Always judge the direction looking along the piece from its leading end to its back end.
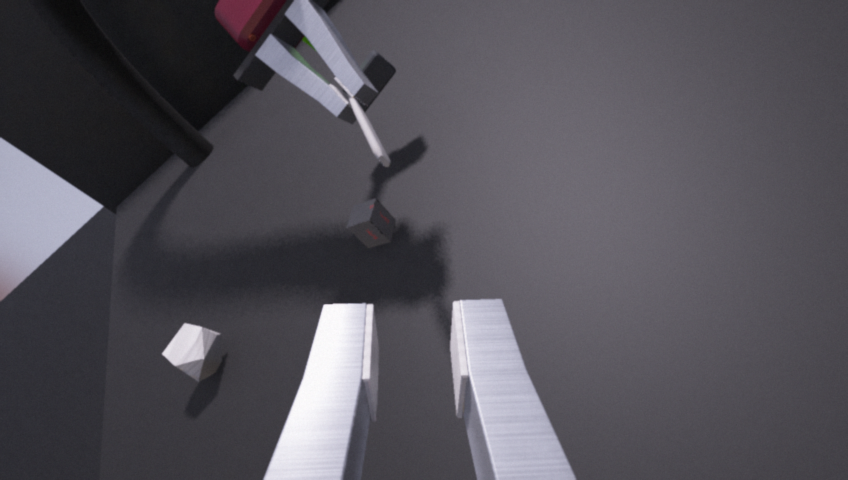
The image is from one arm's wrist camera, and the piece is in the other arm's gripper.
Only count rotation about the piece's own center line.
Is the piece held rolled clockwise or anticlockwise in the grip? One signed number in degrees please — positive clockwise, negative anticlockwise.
13

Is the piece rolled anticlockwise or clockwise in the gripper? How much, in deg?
clockwise, 13°

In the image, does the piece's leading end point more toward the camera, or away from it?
toward
